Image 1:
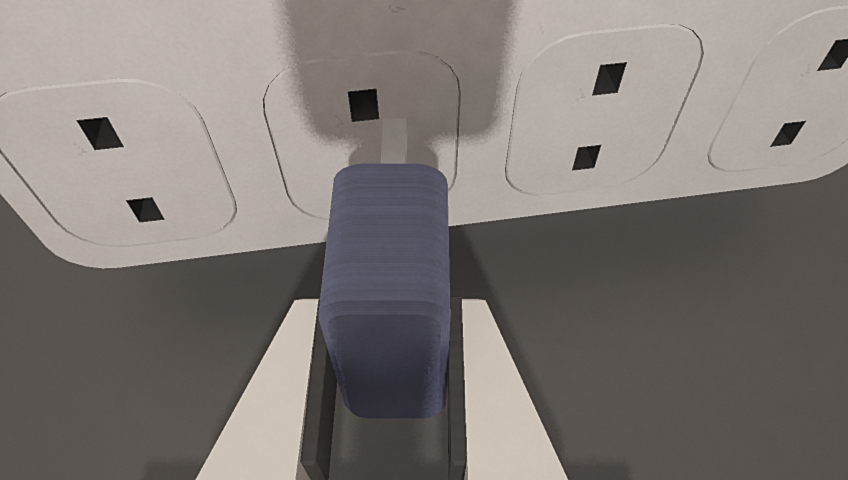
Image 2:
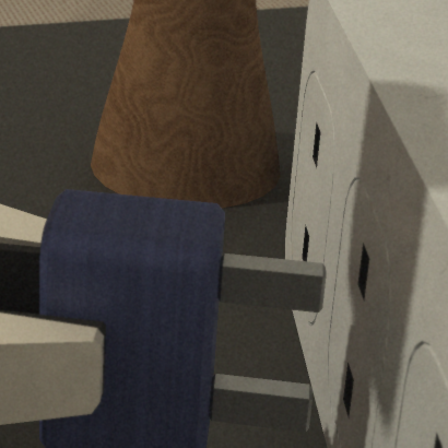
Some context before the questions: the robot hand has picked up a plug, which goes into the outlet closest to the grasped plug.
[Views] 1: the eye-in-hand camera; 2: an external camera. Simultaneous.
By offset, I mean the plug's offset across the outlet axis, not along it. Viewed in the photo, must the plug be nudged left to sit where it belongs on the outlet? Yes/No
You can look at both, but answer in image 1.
Yes
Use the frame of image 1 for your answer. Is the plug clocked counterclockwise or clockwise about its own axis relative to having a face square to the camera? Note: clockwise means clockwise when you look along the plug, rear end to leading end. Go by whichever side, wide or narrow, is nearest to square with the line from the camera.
Counterclockwise
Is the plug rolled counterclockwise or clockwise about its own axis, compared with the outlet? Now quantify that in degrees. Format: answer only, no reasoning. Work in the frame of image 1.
0°
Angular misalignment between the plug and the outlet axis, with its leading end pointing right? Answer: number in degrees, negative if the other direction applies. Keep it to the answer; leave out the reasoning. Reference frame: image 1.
9
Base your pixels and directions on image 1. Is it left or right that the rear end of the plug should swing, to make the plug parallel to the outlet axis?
Right
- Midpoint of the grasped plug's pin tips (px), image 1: x=398, y=170
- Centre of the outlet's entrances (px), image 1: x=368, y=147
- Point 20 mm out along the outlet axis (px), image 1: x=379, y=227
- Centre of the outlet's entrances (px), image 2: x=355, y=332
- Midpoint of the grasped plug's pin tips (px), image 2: x=317, y=349
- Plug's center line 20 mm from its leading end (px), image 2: x=187, y=335
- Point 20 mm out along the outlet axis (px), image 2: x=229, y=328
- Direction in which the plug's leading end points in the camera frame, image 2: [0.99, 0.09, -0.15]
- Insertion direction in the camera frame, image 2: [1.00, 0.03, 0.00]
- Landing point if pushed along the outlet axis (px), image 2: x=361, y=351
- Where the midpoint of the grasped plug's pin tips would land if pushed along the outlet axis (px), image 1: x=393, y=144
